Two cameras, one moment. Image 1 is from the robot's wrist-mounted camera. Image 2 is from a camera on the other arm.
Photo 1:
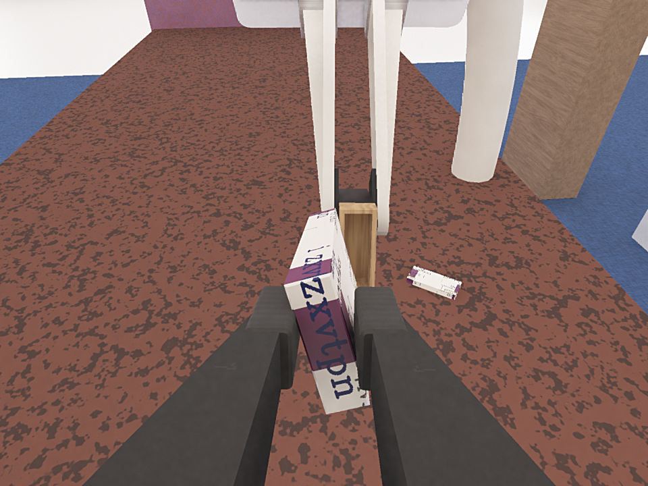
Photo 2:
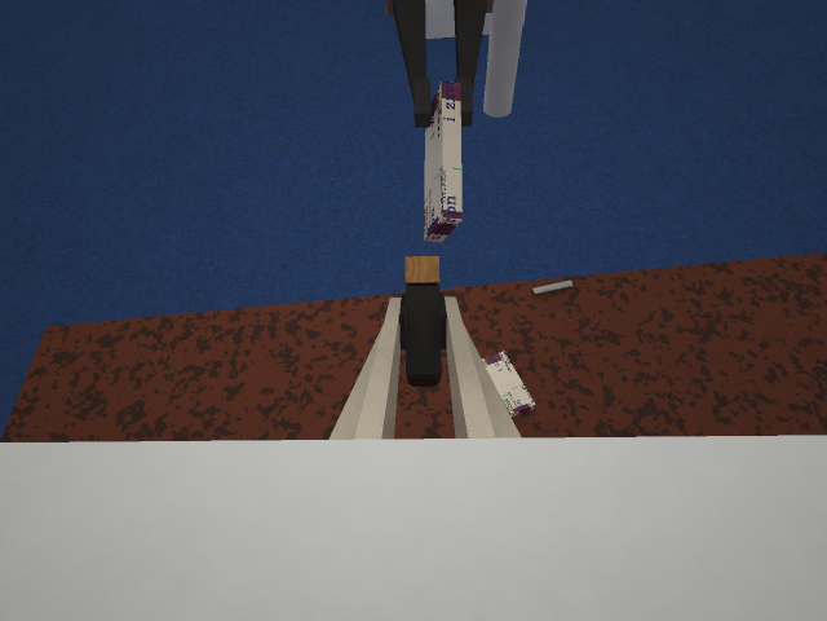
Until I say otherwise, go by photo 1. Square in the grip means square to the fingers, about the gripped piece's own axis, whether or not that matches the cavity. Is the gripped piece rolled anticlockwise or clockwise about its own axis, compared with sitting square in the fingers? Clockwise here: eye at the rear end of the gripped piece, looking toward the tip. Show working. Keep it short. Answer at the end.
Across its tip, its midline runs from (321,252) to (346,246)
Square in the fingers, that would run from (320,249) to (346,249)
So it's rolled about 16° anticlockwise
So: Anticlockwise
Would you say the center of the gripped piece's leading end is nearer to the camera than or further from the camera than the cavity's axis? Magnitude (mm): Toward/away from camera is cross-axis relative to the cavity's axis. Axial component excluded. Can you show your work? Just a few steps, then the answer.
Photo 1: tip at (333,249), cavity at (357,251)
Photo 2: tip at (442,231), cavity at (422,268)
Let g be the gap along the axis, d the offset away from photo 1's camera, and s the offset to the right in photo 1
s ≈ -7.2 mm
In photo 1 it looks -1.8 mm out along the axis: 0.3 g + 0.95 d + 0.09 s = -1.8
In photo 2 it looks 14.1 mm out along the axis: 0.95 g - 0.32 d + 0.04 s = 14.1
Solving: g = 13.3 mm, d = -5.4 mm
So: 5.4 mm nearer
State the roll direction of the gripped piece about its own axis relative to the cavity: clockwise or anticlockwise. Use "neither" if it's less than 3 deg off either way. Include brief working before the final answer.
Across its tip, its midline runs from (321,252) to (346,246)
Matched to the cavity, that would run from (320,249) to (346,249)
So it's rolled about 16° anticlockwise
So: Anticlockwise
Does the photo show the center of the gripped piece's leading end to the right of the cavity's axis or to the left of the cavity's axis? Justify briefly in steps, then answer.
Tip at (333,249), cavity at (357,251)
Gap along the axis ≈ 13.3 mm
Pushed straight in, it lands at (333,237)
Its miss has a component of 22.3 px to the left
Scale that way ≈ 3.09 px/mm
Offset = 22.3 / 3.09 = 7.2 mm
So: Left
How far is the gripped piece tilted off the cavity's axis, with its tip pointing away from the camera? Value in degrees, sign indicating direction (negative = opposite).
1
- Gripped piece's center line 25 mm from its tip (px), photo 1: (332,279)
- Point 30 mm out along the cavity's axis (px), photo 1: (364,286)
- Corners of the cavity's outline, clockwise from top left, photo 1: (344,213), (372,213), (369,286), (343,286)
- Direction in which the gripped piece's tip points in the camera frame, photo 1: [0.04, -0.26, 0.97]
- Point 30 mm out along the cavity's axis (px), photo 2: (421,197)
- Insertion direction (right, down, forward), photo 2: [0.01, 0.97, -0.25]
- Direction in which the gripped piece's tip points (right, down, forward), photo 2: [-0.01, 0.97, -0.22]
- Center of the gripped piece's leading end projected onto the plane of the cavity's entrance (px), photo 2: (443,264)
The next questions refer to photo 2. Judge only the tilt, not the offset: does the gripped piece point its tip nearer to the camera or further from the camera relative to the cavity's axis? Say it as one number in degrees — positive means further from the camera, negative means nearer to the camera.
1
